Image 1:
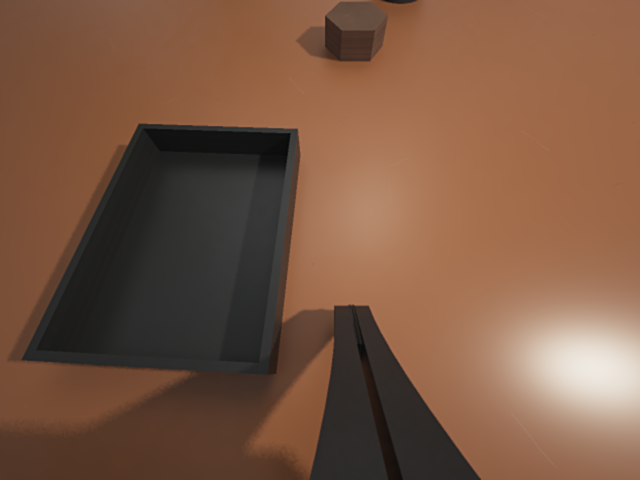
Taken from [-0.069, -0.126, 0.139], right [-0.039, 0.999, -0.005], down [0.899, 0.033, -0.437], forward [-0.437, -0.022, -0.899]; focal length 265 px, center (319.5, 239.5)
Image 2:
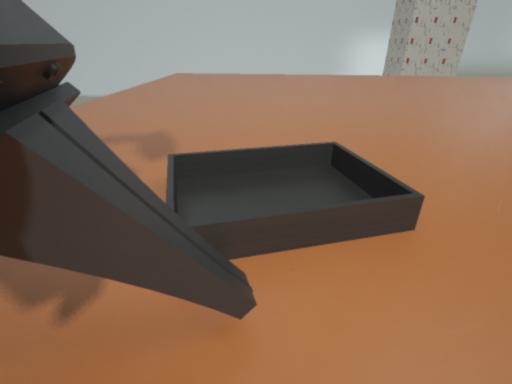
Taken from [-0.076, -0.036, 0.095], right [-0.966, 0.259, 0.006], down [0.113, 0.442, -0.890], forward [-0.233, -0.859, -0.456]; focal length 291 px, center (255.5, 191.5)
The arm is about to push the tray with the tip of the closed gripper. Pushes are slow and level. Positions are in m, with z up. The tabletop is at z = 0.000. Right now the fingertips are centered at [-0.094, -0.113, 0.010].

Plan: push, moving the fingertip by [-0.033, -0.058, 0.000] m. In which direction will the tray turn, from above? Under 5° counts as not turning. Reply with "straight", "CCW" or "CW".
straight
